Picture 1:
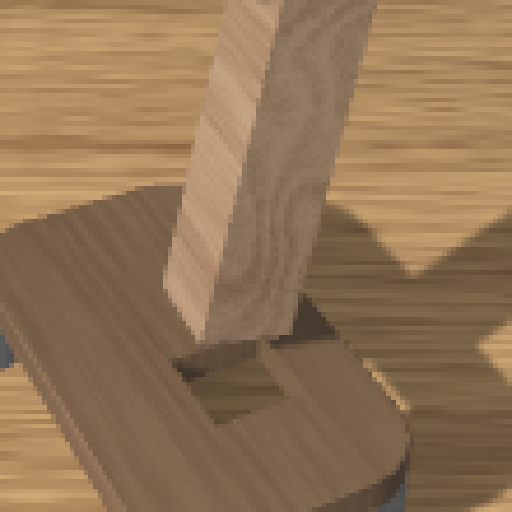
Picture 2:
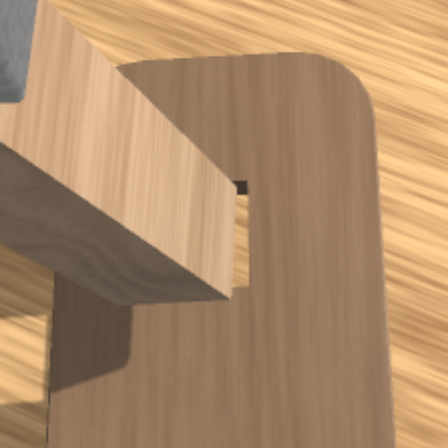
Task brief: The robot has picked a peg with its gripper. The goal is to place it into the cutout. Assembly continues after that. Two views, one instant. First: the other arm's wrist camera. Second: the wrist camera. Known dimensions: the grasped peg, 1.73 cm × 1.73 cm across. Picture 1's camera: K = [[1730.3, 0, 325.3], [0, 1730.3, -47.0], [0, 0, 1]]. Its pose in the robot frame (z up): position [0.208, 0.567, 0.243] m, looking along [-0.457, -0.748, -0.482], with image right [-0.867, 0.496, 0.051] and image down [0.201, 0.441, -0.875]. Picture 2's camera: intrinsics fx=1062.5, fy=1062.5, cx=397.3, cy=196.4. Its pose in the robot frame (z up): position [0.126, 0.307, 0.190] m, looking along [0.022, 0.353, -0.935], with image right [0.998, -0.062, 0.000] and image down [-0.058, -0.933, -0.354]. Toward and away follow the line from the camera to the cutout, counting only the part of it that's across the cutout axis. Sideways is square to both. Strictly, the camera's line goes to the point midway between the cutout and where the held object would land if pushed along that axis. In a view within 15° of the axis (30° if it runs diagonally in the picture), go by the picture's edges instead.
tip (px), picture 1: [224, 314]
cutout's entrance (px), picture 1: [238, 376]
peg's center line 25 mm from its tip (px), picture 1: [254, 193]
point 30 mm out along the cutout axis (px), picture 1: [242, 242]
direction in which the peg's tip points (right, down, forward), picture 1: [-0.22, 0.90, 0.37]
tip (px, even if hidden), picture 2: [181, 247]
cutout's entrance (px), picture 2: [192, 235]
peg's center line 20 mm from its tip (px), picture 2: [121, 204]
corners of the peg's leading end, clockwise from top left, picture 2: [136, 201], [233, 194], [228, 295], [127, 301]
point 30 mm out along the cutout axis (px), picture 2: [151, 163]
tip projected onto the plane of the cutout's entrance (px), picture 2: [193, 267]
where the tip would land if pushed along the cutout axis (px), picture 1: [223, 358]
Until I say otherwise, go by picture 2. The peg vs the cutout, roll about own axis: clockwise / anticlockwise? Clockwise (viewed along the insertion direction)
clockwise
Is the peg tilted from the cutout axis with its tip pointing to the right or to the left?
right
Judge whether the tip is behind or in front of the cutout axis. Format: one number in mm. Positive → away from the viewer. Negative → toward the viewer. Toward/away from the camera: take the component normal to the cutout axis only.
-4.8
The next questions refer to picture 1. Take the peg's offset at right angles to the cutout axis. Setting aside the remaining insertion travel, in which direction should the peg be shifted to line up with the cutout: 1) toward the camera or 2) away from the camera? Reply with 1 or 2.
1
